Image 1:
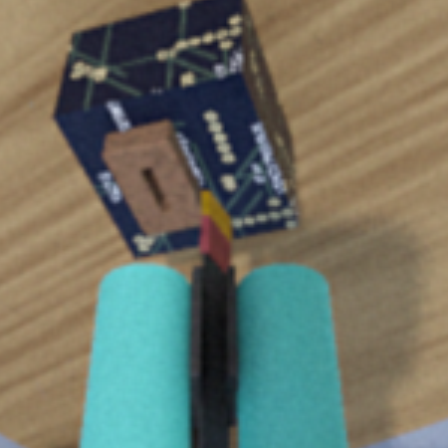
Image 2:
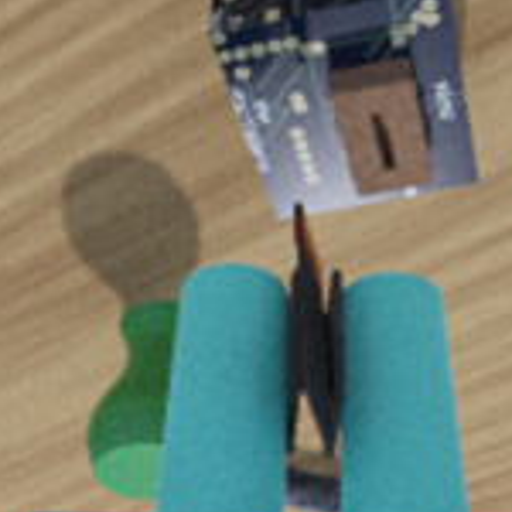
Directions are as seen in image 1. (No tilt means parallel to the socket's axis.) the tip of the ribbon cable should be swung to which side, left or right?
right
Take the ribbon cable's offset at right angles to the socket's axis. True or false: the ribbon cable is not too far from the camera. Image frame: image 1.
True
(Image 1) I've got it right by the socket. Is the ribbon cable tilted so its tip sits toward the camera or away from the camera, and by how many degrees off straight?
Tip toward the camera, 15°
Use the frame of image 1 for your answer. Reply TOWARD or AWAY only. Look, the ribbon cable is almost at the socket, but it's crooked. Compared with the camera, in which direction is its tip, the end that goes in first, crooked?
TOWARD
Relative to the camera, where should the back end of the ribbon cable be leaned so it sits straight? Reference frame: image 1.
Toward the camera
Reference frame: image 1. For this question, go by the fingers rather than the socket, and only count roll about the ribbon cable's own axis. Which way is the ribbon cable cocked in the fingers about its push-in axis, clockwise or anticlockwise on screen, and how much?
anticlockwise, 21°
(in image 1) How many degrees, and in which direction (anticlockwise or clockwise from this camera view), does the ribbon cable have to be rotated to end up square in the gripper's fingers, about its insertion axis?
21°, clockwise
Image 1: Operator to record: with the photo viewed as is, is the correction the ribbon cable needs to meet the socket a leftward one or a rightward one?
Leftward
